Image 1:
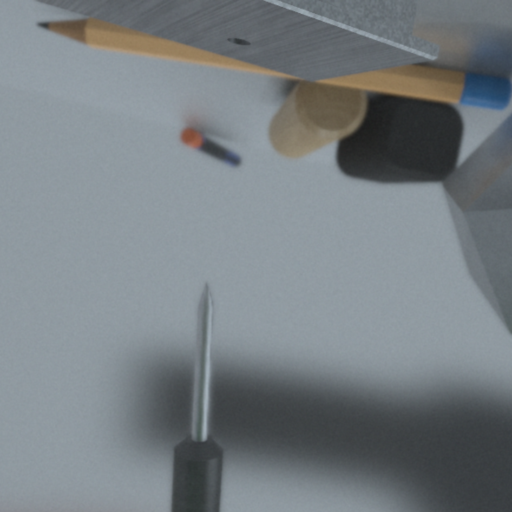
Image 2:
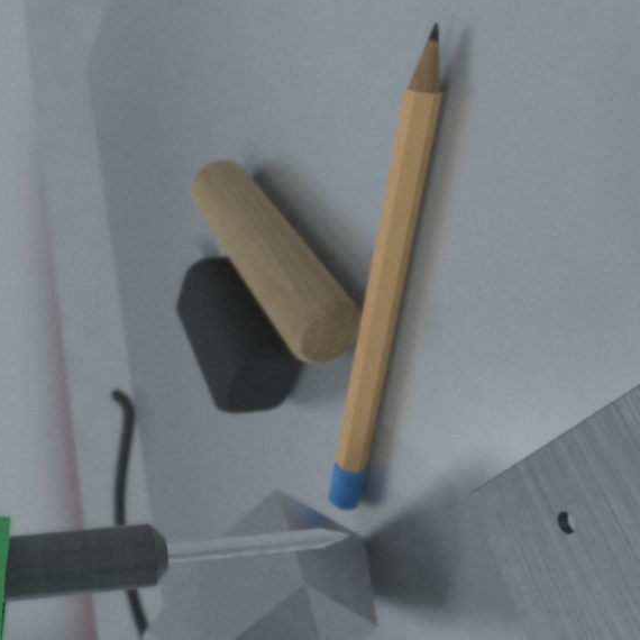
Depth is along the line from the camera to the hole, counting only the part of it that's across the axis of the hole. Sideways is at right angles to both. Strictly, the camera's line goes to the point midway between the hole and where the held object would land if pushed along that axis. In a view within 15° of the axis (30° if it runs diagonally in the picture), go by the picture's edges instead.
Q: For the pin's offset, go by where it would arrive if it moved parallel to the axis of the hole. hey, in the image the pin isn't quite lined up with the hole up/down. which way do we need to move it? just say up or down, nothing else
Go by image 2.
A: down

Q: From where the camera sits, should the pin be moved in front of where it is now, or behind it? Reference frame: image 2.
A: in front

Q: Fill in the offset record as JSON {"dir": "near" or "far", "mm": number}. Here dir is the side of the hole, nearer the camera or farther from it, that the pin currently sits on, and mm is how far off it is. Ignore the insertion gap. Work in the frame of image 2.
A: {"dir": "far", "mm": 2}

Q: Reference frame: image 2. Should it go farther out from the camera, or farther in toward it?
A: Farther in toward the camera, 2 mm.

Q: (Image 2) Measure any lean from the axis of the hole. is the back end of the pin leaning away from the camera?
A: yes

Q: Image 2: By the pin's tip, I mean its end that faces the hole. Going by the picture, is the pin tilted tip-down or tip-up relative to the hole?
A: tip-down

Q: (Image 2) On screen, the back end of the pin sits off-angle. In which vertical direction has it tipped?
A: Up

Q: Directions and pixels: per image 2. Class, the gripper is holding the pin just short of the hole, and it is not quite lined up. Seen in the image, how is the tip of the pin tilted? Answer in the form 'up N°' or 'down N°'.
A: down 2°
